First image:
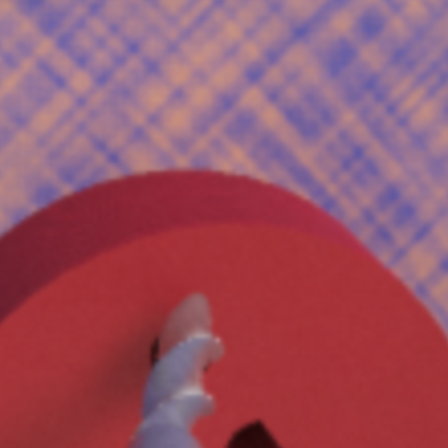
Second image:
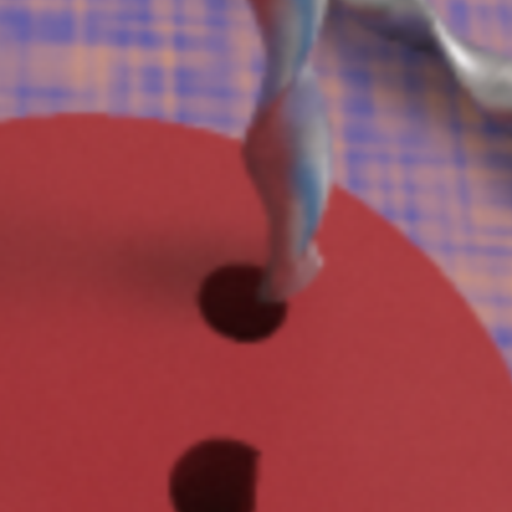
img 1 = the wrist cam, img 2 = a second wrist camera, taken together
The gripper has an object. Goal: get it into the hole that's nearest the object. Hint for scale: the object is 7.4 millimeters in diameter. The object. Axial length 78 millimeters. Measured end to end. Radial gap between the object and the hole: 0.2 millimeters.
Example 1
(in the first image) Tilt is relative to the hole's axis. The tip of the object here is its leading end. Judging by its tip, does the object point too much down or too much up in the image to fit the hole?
down

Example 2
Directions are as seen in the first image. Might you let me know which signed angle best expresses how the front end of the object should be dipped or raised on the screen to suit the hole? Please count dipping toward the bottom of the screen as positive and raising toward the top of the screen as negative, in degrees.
-4.4°

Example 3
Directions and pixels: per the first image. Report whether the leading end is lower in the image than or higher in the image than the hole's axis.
higher

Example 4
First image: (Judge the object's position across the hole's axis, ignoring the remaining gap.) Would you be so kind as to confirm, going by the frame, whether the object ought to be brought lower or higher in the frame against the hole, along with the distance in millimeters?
Lower, 4 mm

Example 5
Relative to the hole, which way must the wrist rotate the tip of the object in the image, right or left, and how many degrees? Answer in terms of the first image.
Left, 19.8 degrees

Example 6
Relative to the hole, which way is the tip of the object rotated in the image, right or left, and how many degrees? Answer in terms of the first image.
Right, 19.8 degrees
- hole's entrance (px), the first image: (181, 354)
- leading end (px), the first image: (196, 323)
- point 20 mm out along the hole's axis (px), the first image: (229, 432)
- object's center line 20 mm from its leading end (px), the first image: (184, 378)
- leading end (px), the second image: (289, 279)
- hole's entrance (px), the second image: (242, 302)
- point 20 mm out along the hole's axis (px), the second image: (282, 170)
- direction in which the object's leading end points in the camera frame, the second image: [0.09, 0.68, 0.73]
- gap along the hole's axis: 1 mm
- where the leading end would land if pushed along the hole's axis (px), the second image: (288, 284)
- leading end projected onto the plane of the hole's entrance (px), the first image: (194, 320)

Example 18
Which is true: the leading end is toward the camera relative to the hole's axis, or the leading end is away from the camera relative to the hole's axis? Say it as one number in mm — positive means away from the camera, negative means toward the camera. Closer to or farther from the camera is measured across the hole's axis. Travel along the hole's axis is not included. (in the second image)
3
